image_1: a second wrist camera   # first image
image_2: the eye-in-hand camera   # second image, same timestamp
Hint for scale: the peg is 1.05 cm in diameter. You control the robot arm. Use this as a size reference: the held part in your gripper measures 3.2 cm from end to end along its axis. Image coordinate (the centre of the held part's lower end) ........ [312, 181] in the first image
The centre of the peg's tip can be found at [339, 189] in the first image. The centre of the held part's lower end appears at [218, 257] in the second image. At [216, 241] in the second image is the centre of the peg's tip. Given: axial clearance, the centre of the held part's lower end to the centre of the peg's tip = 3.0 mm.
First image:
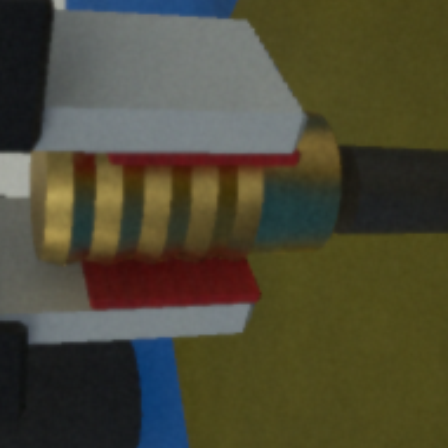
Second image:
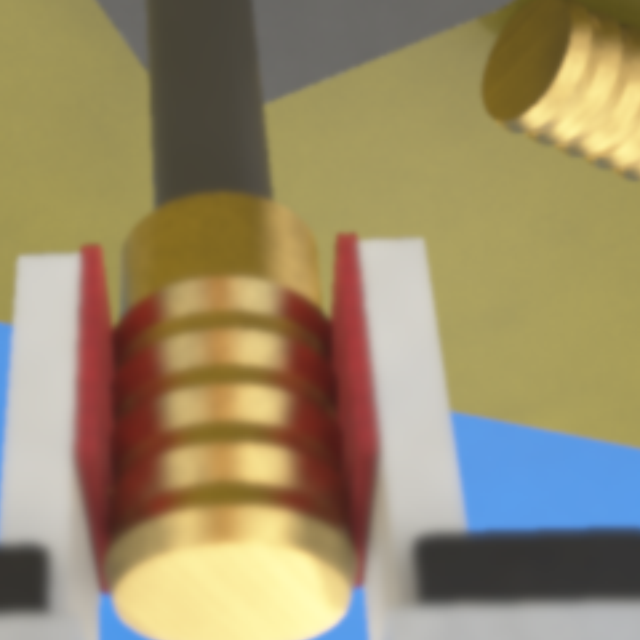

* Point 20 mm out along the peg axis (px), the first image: [175, 186]
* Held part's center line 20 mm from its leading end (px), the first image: [145, 181]
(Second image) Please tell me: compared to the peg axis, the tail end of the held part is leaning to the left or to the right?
Left
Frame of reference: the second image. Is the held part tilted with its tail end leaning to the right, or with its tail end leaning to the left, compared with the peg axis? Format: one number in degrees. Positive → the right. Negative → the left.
-1.6
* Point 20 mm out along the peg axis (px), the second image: [230, 436]
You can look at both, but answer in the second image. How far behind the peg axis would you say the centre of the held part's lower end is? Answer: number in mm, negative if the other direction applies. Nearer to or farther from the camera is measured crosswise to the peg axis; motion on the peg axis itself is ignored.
-1.4
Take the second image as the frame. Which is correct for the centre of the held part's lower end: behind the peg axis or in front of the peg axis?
In front
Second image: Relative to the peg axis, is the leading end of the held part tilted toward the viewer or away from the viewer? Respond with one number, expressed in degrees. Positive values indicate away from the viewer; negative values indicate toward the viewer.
0.0
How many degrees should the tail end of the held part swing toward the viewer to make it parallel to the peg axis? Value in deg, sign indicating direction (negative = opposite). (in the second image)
0.0
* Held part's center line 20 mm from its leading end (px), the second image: [225, 459]
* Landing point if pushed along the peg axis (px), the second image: [216, 230]
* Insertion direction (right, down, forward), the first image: [0.91, 0.02, 0.42]
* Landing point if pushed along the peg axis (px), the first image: [335, 182]
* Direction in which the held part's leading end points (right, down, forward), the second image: [0.03, -0.81, 0.59]
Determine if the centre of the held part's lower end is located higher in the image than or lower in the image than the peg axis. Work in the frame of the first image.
Higher
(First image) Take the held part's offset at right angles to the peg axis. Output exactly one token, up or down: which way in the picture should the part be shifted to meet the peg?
down
